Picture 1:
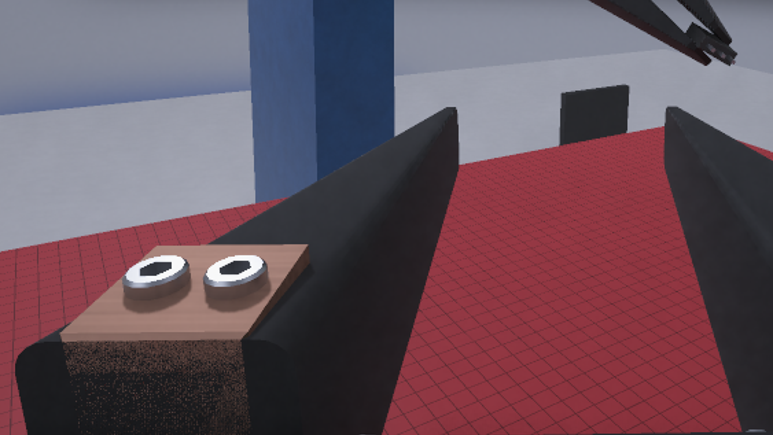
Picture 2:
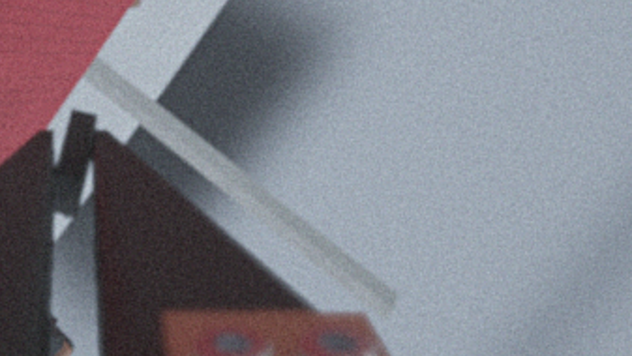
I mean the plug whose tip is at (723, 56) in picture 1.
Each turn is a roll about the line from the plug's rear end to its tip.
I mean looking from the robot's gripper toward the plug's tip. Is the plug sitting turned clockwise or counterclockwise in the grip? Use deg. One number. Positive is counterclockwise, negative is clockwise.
-14
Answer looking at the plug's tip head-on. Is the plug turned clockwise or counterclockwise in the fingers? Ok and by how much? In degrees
14° counterclockwise
